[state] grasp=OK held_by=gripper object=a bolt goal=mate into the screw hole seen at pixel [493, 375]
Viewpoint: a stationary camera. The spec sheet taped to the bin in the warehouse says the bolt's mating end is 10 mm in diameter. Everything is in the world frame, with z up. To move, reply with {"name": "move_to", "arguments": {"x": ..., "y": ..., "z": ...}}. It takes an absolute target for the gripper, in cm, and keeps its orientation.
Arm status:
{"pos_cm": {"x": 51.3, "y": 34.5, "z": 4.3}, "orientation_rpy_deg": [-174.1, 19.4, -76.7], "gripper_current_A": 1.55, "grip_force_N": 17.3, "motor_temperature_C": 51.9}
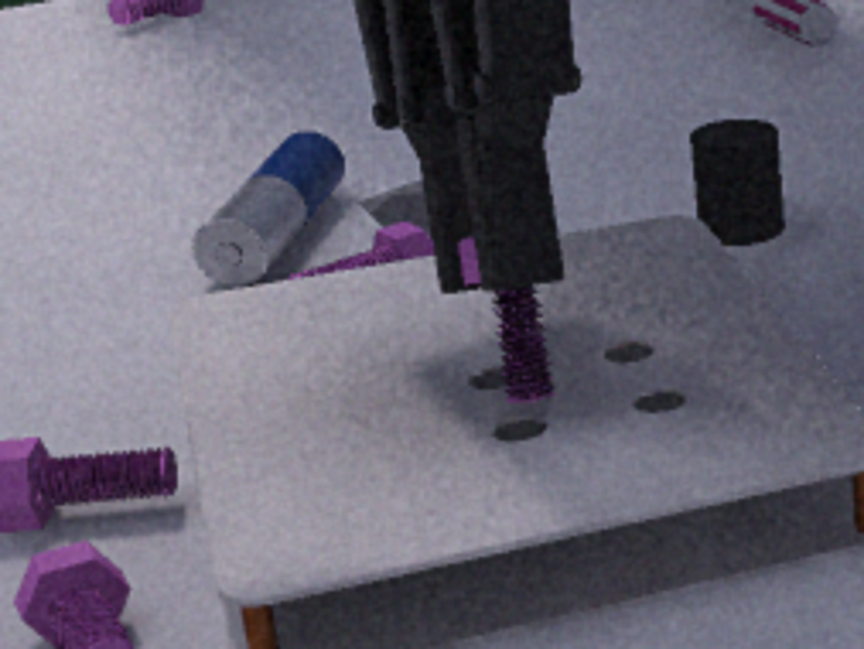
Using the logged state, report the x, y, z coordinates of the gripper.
{"x": 51.3, "y": 34.5, "z": 4.3}
